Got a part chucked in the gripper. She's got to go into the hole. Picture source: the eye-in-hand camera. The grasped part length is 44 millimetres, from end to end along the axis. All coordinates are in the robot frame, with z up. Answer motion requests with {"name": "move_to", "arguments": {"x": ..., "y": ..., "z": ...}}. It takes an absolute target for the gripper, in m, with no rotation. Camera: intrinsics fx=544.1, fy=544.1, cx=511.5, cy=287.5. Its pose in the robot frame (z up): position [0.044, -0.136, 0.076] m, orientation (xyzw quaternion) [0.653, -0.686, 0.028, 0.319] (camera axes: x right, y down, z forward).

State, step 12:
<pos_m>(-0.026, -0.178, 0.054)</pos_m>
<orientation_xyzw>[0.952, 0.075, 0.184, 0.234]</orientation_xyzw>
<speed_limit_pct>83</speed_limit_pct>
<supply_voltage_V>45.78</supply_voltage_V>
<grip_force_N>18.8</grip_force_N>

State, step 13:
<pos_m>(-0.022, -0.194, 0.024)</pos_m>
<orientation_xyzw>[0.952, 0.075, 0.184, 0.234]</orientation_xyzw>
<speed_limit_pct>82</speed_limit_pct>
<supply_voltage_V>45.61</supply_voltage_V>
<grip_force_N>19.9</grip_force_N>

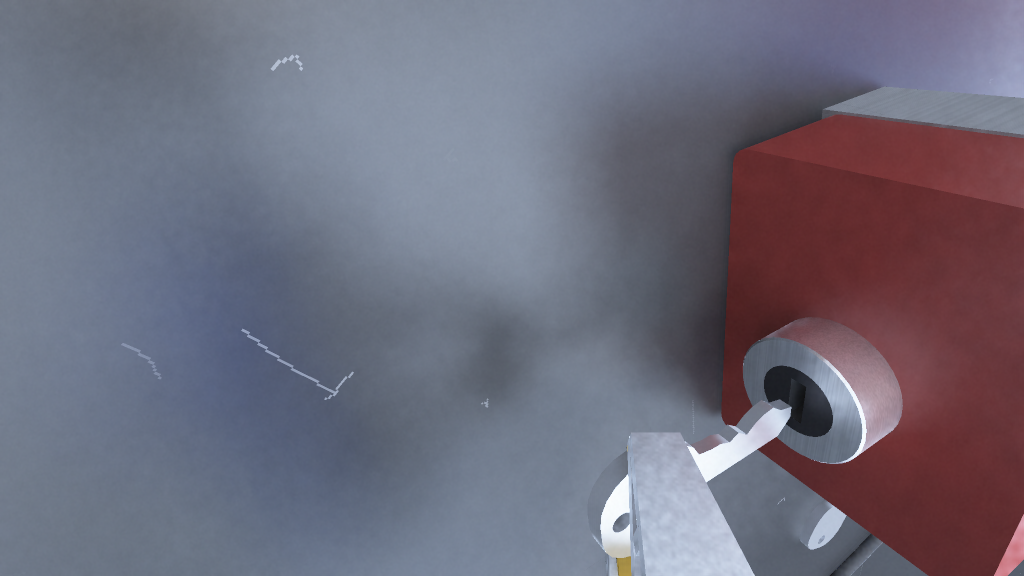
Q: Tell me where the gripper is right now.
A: (-0.022, -0.194, 0.024)
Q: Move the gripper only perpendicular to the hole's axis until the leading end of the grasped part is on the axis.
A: {"name": "move_to", "arguments": {"x": -0.022, "y": -0.194, "z": 0.024}}
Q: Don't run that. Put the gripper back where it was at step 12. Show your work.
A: Now at (-0.022, -0.194, 0.024)
Move by (-0.004, 0.016, 0.030)
x: -0.022 - 0.004 = -0.026
y: -0.194 + 0.016 = -0.178
z: 0.024 + 0.030 = 0.054
Answer: {"name": "move_to", "arguments": {"x": -0.026, "y": -0.178, "z": 0.054}}
